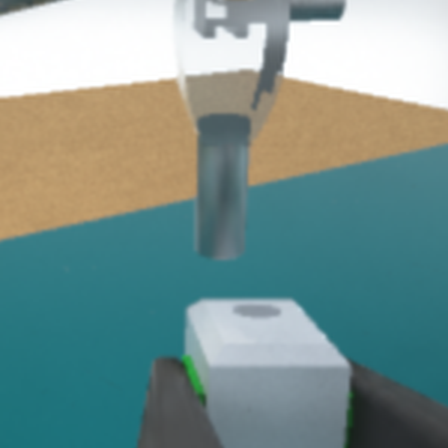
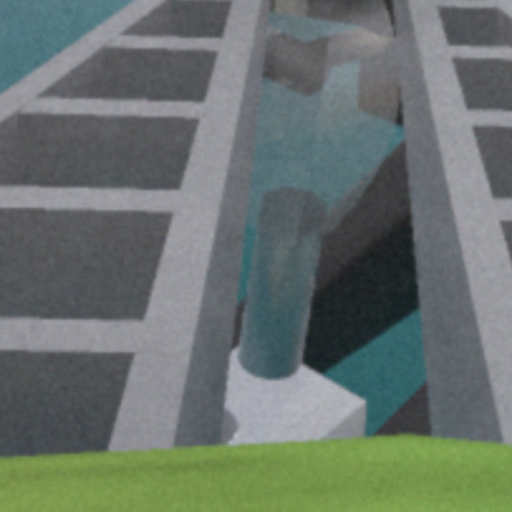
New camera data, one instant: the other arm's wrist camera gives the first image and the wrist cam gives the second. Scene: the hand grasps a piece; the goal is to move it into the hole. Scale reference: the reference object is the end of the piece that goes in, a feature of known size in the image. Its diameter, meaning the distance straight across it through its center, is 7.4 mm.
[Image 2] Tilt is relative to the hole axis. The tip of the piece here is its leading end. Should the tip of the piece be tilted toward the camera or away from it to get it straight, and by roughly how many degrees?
Away from the camera, 5°

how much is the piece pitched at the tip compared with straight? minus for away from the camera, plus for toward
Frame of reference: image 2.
+5°

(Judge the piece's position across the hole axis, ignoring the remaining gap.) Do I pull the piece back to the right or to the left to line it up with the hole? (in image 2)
left

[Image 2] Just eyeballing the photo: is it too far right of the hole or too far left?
It's too far right.

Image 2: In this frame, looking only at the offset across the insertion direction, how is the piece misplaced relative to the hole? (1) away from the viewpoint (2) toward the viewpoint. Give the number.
2

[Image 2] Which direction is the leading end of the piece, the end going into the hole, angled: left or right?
left
